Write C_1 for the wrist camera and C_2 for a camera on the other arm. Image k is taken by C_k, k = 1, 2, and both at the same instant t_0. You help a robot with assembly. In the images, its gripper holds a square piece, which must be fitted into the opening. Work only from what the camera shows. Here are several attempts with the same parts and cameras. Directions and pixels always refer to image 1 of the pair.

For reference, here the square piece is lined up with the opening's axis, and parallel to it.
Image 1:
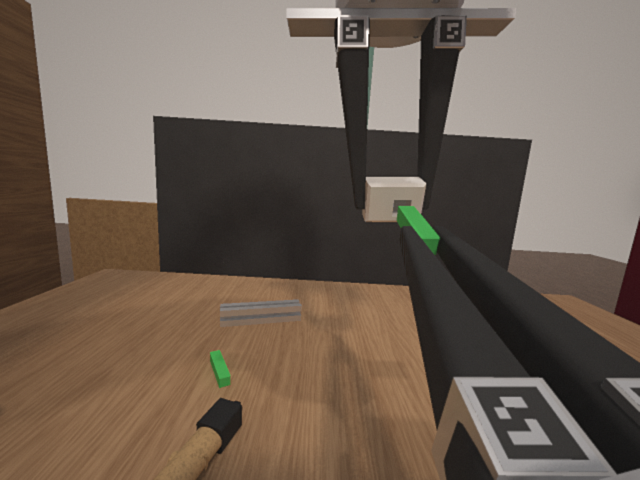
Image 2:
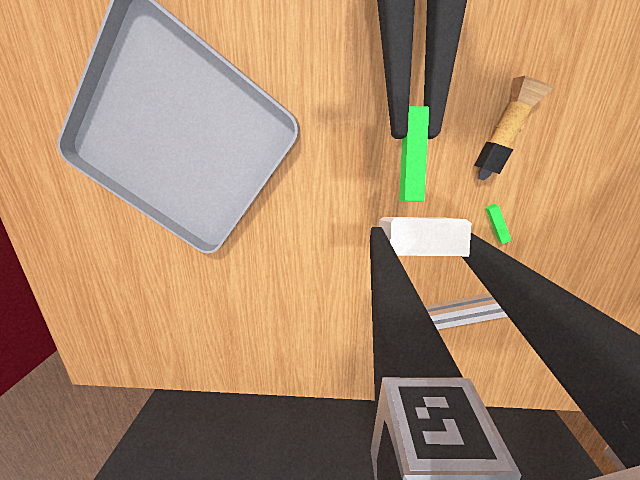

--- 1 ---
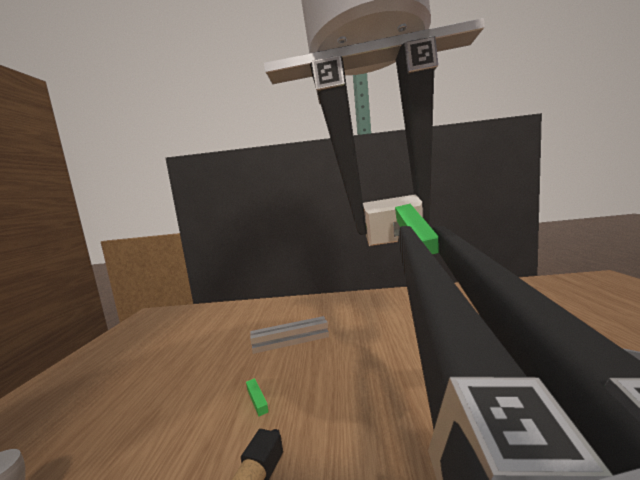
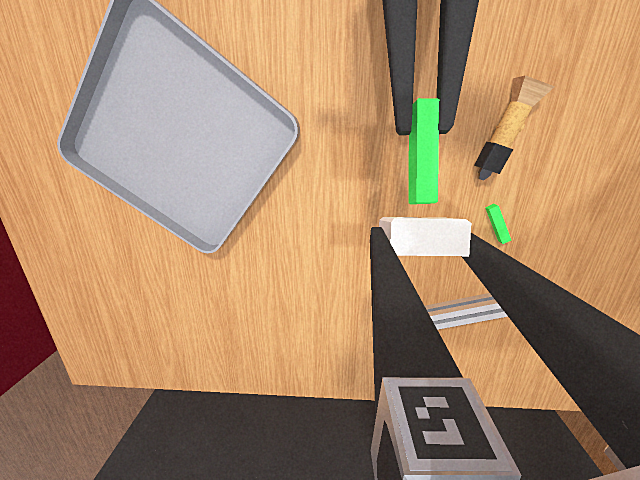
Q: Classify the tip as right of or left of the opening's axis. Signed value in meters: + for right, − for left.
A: -0.003

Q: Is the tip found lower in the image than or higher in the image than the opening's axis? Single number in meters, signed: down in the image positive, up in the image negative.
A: -0.014

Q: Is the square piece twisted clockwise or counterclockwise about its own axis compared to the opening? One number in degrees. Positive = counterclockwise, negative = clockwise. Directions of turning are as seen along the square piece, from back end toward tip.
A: 4
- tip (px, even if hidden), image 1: [403, 211]

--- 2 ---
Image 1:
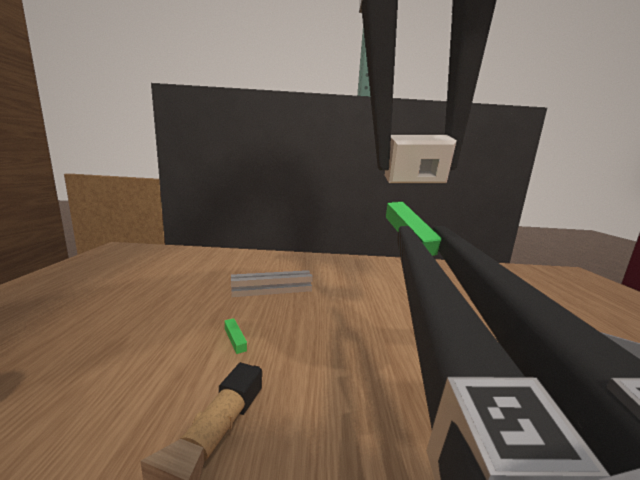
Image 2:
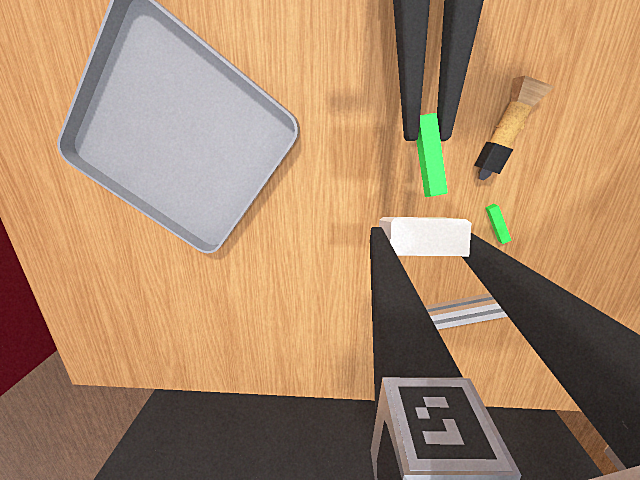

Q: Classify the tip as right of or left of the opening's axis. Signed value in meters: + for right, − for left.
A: -0.020

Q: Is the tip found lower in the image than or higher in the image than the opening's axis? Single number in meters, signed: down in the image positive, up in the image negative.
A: 0.021

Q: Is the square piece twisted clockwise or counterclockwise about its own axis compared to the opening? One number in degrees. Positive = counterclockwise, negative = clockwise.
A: 0
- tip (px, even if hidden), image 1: [393, 209]

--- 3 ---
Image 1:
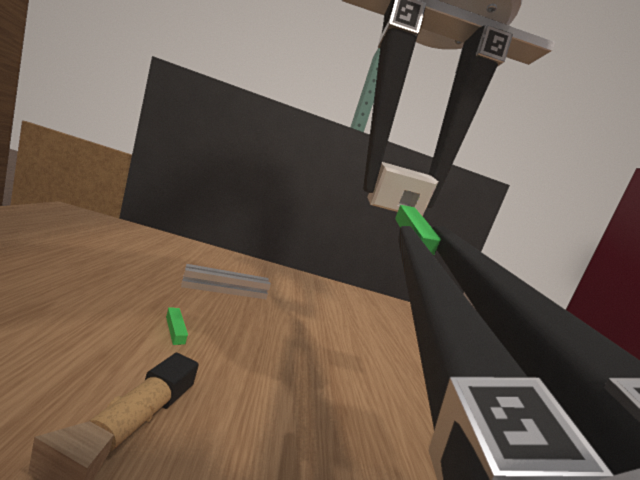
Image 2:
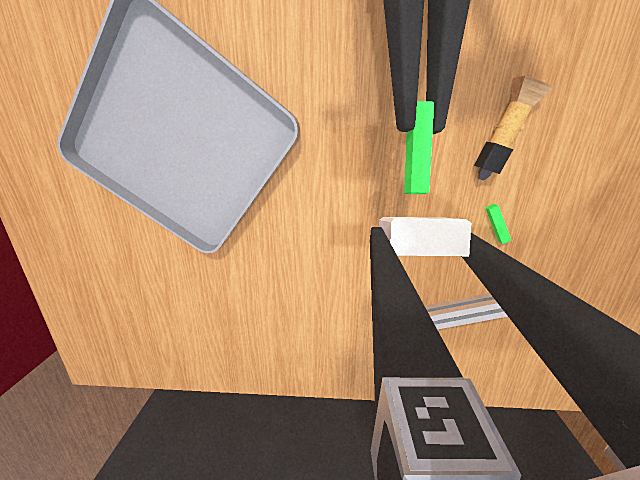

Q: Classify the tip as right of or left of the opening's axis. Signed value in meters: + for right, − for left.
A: -0.005

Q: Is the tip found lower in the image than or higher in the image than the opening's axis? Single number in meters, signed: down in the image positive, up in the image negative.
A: 0.004

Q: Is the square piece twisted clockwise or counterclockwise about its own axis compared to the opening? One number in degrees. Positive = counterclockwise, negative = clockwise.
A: 4
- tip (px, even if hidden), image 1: [404, 212]

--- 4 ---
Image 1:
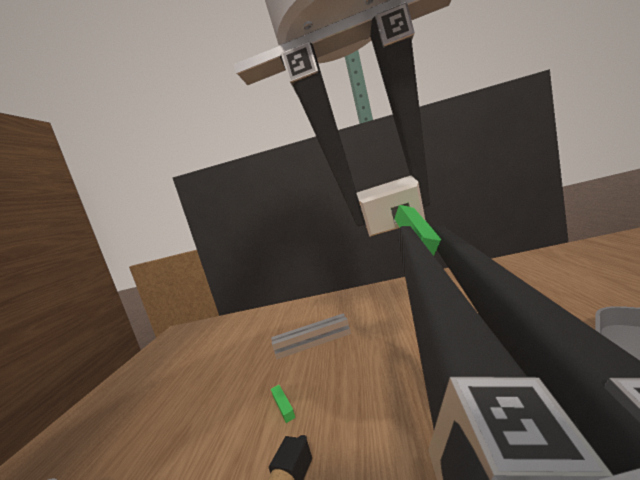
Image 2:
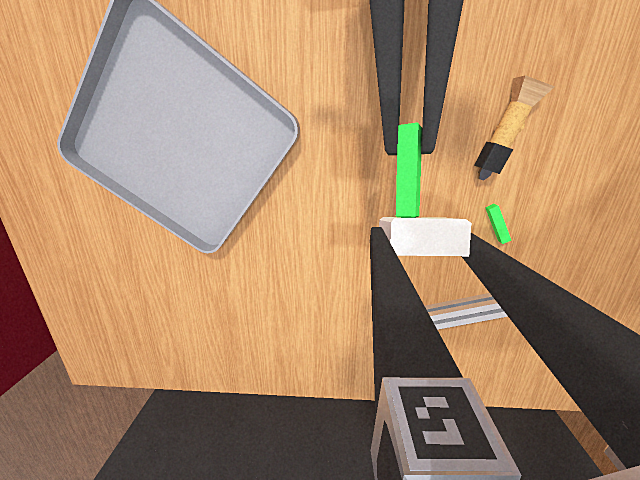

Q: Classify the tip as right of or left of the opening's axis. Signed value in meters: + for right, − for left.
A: 0.001

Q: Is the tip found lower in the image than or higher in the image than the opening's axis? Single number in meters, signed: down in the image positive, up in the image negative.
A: 0.000

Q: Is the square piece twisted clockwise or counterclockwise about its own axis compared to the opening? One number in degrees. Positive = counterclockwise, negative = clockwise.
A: -30
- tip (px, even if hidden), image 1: [403, 213]

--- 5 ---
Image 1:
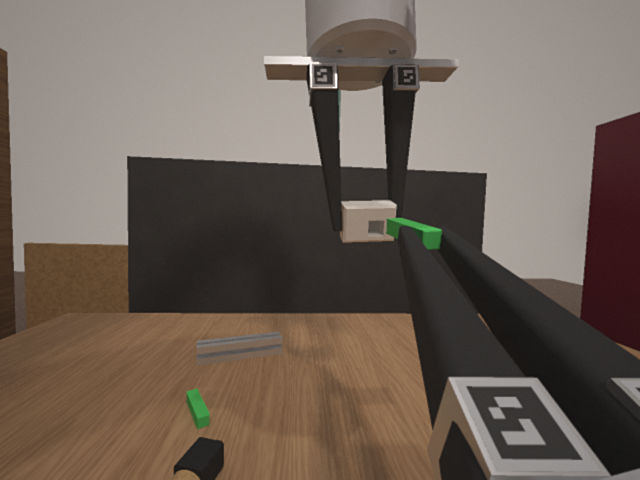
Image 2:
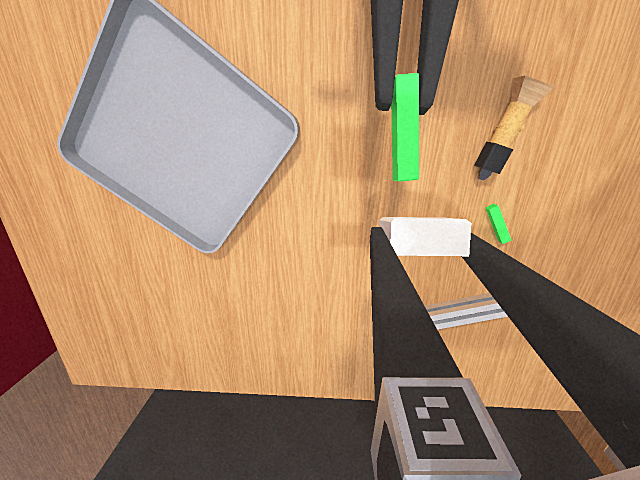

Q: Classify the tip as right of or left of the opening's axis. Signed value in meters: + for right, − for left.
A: 0.005

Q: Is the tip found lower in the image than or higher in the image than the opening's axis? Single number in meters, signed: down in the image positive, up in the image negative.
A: -0.007

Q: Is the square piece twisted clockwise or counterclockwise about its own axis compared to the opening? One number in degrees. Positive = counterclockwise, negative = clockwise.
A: 0
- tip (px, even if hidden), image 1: [393, 225]
